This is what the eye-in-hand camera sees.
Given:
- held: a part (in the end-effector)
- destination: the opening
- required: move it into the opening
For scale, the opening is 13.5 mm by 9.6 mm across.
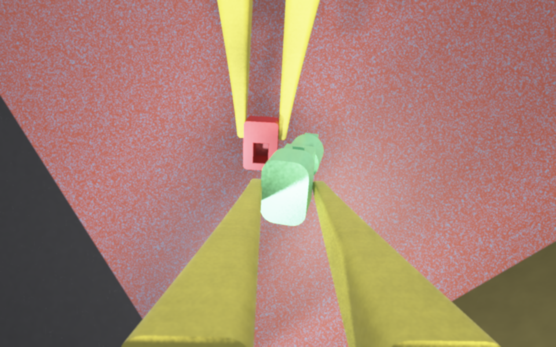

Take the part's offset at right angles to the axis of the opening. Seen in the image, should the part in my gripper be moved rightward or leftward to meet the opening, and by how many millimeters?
Leftward, 30.9 mm

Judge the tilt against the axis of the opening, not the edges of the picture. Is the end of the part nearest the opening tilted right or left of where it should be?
right

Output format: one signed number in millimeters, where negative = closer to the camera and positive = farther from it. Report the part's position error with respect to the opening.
-10.4
